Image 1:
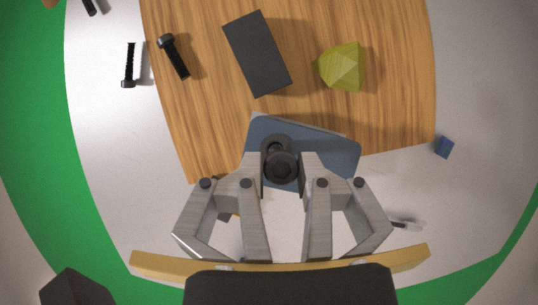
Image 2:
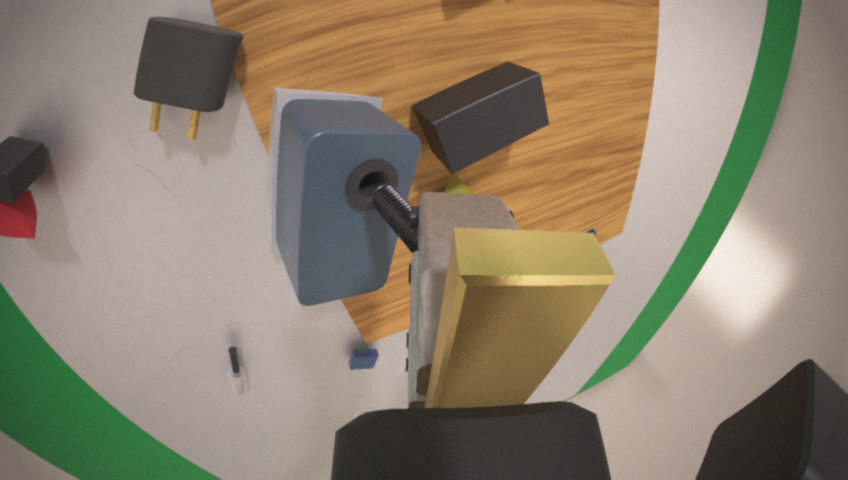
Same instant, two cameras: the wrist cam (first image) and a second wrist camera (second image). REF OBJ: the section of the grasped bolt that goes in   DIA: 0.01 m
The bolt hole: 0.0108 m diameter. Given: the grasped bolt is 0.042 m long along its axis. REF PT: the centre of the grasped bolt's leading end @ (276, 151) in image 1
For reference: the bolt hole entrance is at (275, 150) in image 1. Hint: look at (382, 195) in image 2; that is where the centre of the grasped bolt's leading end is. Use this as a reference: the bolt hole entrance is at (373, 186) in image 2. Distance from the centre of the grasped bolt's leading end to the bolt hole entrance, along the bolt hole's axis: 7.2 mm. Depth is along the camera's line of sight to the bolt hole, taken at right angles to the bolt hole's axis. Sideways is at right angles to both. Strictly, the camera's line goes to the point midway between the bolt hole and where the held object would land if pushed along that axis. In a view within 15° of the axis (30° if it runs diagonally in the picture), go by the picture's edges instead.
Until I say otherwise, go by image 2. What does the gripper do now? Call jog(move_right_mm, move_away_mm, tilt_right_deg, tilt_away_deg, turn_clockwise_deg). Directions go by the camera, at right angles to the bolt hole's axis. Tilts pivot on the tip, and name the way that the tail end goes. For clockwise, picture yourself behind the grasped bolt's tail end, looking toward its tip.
jog(-0.4, -0.1, 0, 0, 0)
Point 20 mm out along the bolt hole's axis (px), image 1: (277, 156)
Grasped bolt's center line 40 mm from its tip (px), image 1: (281, 168)
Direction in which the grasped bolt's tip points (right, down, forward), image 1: [-0.01, -0.17, 0.98]
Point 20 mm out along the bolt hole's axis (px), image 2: (399, 216)
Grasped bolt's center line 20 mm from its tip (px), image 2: (411, 228)
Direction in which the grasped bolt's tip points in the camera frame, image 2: [-0.52, -0.58, 0.63]
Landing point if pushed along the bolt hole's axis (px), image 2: (374, 186)
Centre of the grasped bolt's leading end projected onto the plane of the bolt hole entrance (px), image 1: (275, 149)
